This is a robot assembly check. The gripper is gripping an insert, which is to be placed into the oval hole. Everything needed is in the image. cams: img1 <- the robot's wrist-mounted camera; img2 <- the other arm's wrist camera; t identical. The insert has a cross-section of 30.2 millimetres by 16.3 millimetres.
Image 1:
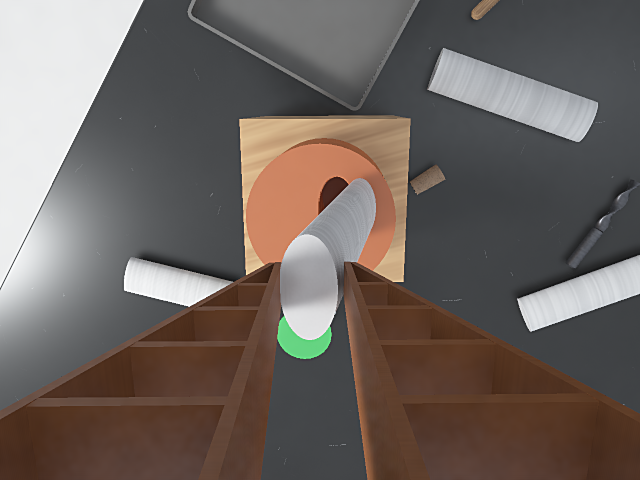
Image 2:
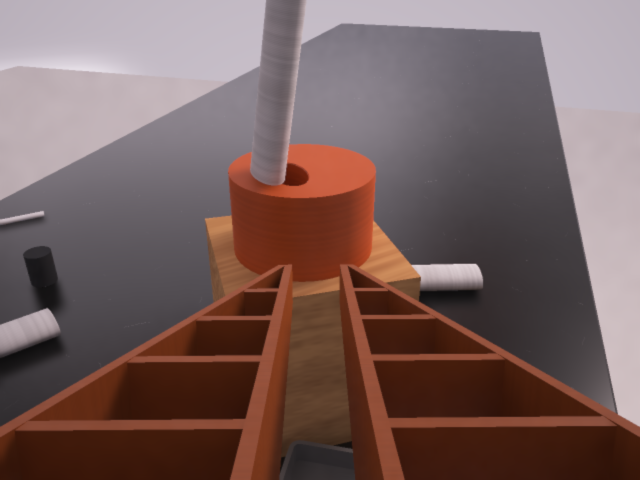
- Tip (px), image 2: [267, 173]
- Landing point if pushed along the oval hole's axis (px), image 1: [359, 208]
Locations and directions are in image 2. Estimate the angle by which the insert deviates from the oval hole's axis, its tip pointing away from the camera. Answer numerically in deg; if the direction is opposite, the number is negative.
-1
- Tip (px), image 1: [359, 208]
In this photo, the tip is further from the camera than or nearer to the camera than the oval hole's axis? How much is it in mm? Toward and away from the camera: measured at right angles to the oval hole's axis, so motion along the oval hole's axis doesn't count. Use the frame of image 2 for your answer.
Nearer, 3 mm
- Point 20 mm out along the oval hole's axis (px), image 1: [335, 217]
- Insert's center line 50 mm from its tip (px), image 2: [278, 70]
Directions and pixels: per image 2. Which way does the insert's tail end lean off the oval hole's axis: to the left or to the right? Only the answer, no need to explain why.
Right
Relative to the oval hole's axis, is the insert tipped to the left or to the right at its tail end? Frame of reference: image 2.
Right
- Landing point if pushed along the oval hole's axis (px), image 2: [267, 176]
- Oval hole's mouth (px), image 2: [289, 173]
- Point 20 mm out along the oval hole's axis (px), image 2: [288, 135]
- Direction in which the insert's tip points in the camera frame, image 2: [-0.14, 0.89, 0.44]
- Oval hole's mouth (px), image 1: [336, 208]
